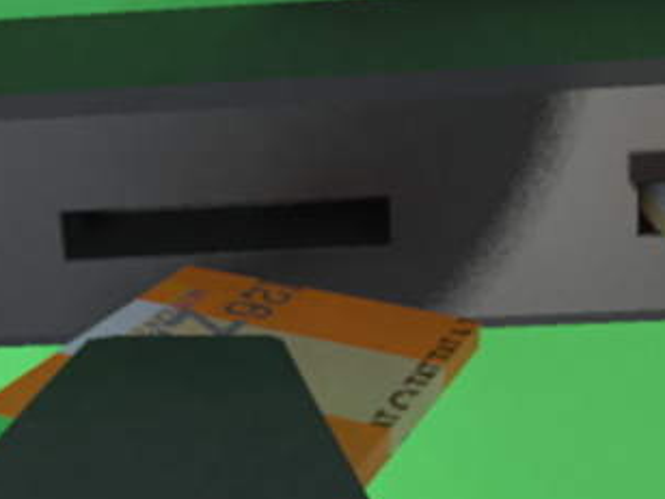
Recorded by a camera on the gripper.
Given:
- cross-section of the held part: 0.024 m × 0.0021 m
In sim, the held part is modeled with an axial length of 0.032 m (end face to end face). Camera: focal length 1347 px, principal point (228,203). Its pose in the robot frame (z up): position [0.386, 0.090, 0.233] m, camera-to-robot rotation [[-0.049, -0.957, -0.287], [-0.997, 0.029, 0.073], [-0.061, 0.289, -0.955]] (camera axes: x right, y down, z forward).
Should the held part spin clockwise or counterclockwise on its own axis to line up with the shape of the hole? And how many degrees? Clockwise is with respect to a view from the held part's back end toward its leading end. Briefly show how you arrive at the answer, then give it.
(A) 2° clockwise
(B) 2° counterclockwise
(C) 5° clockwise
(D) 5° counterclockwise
Across its leading end, its midline runs from (188,277) to (481,333)
Matched to the hole, that would run from (189,288) to (481,321)
So it's rolled about 5° clockwise
Answer: D
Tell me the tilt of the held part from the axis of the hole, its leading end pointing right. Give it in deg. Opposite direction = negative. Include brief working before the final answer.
Leading end at (327,304)
10 mm back along its center line: (271,352)
If it were straight, that would be at (328,356)
The difference has a component of 57.2 px left
At about 14.47 px/mm, that's 57.2 / 14.47 = 4.0 mm
Its back end leans asin(4.0 / 10) = 24° that way, so its leading end points right
Answer: 24
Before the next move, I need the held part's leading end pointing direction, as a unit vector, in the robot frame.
[0.00, -0.40, -0.92]
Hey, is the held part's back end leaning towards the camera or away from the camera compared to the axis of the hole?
away
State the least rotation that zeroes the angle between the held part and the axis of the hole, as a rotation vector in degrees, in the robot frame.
[23, 0, 0]
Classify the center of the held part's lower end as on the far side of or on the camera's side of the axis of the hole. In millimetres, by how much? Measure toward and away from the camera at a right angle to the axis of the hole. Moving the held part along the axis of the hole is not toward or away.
3.7 mm to the far side
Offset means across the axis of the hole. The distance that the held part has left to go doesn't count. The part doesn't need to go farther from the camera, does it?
No, it doesn't.
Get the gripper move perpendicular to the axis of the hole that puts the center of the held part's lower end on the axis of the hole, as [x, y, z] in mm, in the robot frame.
[4.6, 7.9, 0.0]
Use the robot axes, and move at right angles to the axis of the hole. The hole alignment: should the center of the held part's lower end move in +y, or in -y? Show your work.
Move right ≈ -8.3 mm, along [-0.12, -0.99, 0.00]
Move away from the camera ≈ -3.7 mm, along [-0.99, 0.12, 0.00]
y: -8.3 × -0.99 + -3.7 × 0.12 = 7.8 mm
Answer: +y
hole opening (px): (225,229)
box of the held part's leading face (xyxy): [188, 264, 482, 347]
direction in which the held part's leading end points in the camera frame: [0.45, -0.28, 0.85]
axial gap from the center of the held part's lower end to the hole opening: 4.9 mm
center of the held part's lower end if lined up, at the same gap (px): (221,249)
